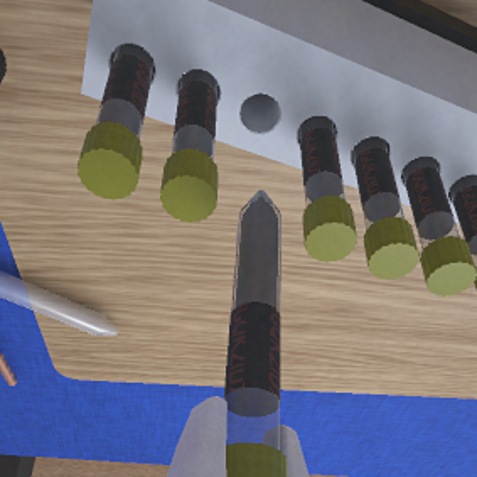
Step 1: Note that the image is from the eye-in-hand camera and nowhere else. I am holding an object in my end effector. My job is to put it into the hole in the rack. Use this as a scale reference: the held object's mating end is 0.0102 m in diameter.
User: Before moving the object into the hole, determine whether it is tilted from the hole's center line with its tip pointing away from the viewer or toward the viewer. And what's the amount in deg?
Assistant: 0.7° away
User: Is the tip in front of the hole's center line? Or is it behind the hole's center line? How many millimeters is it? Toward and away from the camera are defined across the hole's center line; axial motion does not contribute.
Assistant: 0.2 mm behind
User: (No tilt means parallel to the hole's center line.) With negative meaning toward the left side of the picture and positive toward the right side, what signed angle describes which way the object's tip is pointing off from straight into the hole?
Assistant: +2.5°
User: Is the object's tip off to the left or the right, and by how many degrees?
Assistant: The right, 2.5°
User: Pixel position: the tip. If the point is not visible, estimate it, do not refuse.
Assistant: (261, 194)
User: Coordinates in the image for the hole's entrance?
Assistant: (259, 114)
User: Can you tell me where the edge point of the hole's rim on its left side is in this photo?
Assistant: (239, 115)
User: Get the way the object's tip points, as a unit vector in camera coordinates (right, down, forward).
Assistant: [0.04, -0.82, 0.57]
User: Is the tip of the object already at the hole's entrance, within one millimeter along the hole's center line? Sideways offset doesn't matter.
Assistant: No
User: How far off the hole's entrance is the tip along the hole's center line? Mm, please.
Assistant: 34.4 mm
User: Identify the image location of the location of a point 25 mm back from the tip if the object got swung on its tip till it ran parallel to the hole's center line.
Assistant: (263, 267)
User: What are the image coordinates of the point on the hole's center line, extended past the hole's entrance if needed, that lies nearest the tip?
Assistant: (262, 193)
